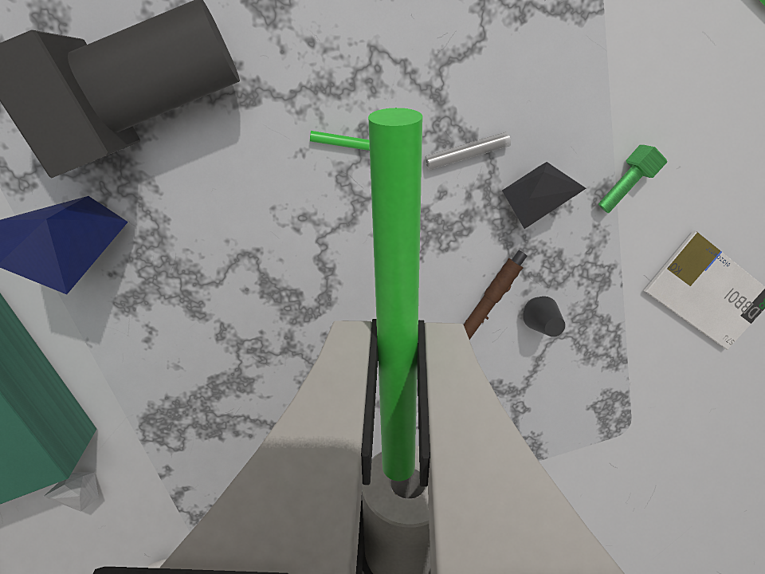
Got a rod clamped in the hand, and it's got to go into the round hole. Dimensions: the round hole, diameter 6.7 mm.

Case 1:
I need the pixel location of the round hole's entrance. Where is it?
(408, 481)

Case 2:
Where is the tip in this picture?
(398, 466)

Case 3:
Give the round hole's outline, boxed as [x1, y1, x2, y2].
[390, 466, 425, 497]

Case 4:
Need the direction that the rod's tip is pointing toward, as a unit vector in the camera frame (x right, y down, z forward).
[0.02, 0.80, 0.59]

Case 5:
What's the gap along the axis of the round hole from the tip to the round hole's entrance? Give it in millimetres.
8 mm

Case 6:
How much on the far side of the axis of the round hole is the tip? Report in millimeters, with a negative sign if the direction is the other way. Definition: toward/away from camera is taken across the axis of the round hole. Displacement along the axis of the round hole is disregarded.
-2

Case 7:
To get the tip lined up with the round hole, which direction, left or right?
right

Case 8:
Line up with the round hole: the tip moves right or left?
right
